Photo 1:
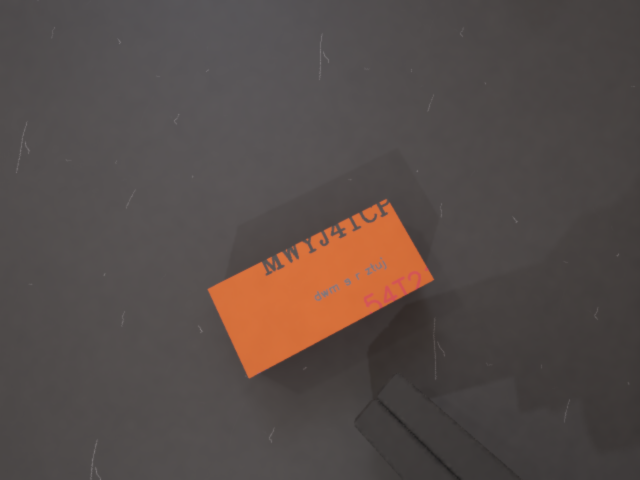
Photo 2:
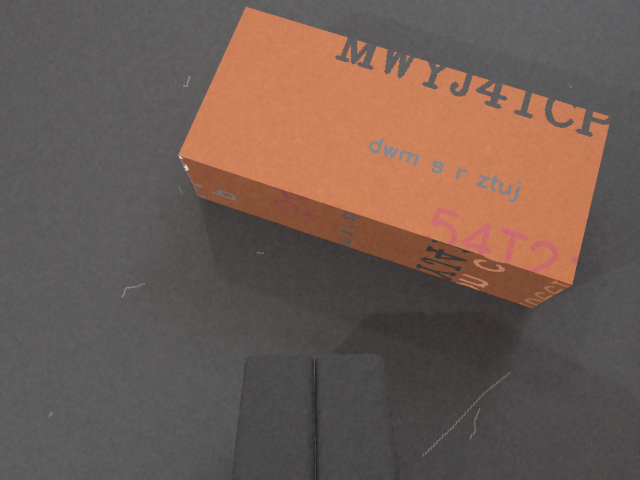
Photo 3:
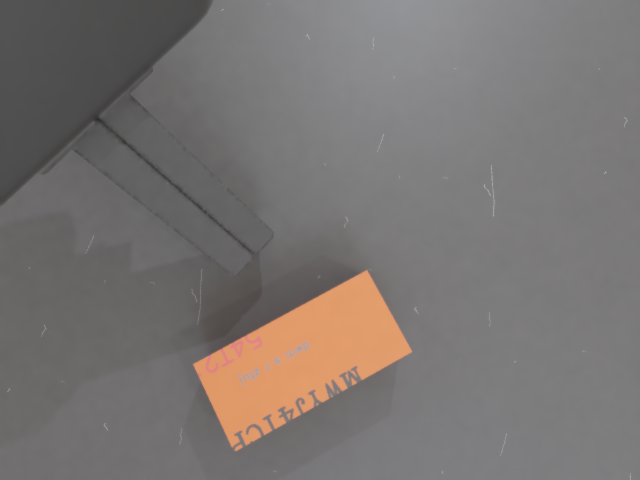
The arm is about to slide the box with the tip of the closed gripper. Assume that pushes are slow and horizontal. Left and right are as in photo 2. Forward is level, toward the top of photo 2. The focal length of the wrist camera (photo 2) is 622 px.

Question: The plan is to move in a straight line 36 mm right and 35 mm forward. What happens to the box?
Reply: It slides, and turns counterclockwise by about 25° (seen from above).
